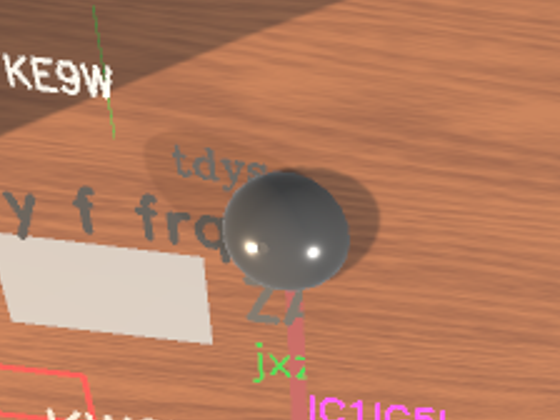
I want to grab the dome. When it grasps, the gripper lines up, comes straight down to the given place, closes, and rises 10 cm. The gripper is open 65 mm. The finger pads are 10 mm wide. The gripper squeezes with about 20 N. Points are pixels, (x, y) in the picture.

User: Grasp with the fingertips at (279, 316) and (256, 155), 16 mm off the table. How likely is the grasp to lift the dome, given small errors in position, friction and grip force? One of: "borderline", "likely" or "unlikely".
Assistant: borderline
